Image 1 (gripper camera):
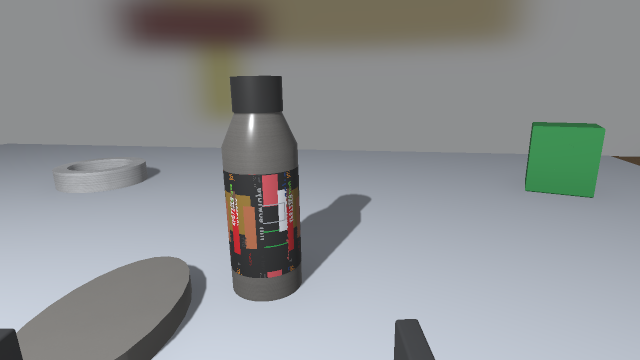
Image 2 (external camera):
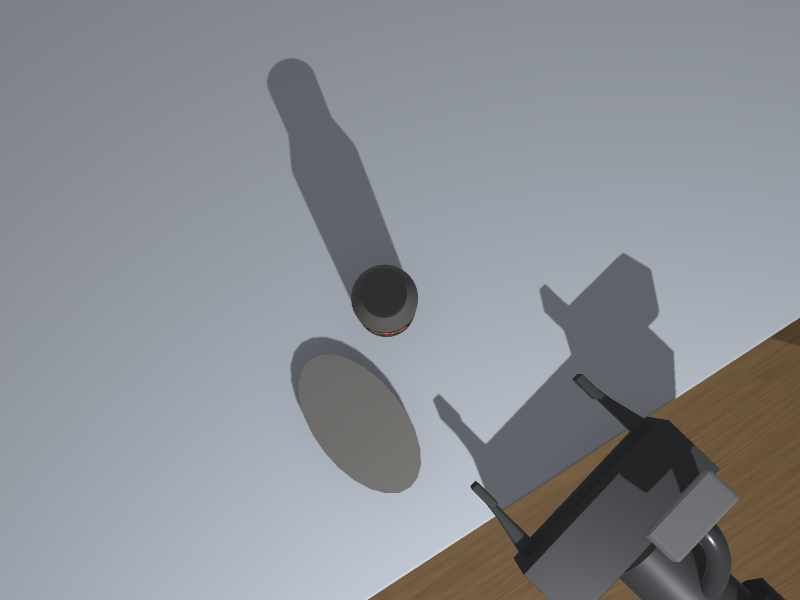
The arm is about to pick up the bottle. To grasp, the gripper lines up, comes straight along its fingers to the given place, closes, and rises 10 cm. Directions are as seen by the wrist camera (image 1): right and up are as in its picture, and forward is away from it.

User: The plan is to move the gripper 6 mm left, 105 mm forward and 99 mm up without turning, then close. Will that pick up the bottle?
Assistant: Yes.

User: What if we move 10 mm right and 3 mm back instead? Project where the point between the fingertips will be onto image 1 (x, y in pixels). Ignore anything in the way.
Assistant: (245, 353)

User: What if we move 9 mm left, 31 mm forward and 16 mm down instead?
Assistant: (210, 353)

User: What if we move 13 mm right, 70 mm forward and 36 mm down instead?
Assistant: (286, 354)
